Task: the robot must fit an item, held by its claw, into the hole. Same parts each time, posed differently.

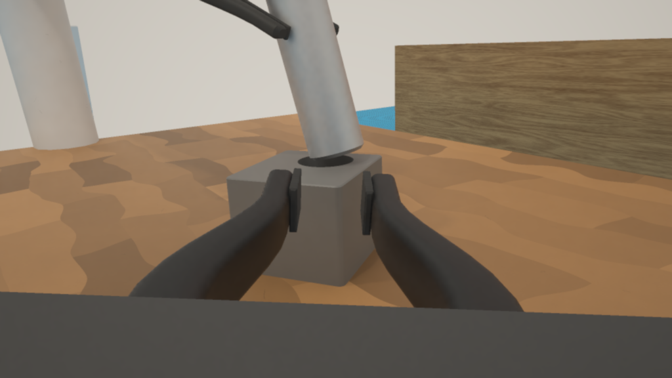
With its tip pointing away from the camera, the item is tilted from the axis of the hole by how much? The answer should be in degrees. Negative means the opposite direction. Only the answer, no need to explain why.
-6
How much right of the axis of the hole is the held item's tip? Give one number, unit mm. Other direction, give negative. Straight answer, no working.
6.9
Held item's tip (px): [337, 153]
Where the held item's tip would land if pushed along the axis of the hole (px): [337, 160]
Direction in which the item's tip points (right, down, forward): [0.26, 0.95, 0.18]

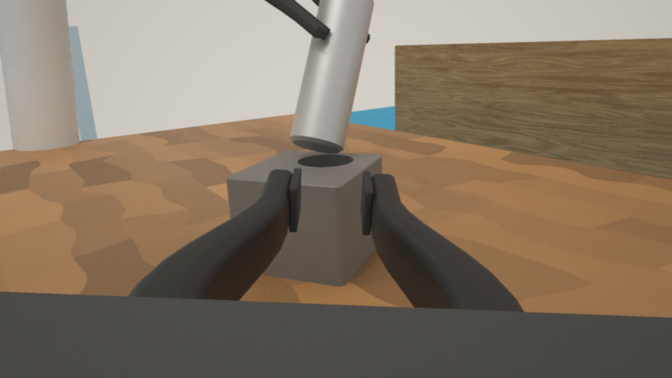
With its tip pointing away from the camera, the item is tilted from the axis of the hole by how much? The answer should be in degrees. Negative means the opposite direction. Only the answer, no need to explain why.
-22
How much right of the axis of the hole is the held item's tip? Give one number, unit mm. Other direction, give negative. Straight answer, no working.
-5.1
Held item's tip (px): [315, 147]
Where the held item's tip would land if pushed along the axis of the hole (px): [316, 159]
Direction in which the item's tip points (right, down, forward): [-0.20, 0.97, -0.11]
